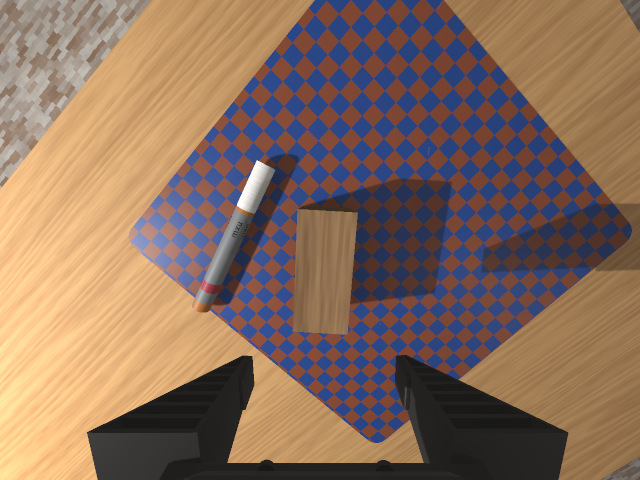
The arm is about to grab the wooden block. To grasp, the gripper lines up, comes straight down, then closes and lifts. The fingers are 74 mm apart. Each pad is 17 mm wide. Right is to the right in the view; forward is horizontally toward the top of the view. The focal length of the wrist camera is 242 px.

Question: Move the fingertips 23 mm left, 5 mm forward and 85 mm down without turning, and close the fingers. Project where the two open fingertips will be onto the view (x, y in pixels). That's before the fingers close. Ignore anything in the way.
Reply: [254, 295] and [339, 294]

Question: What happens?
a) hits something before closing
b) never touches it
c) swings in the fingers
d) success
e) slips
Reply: a
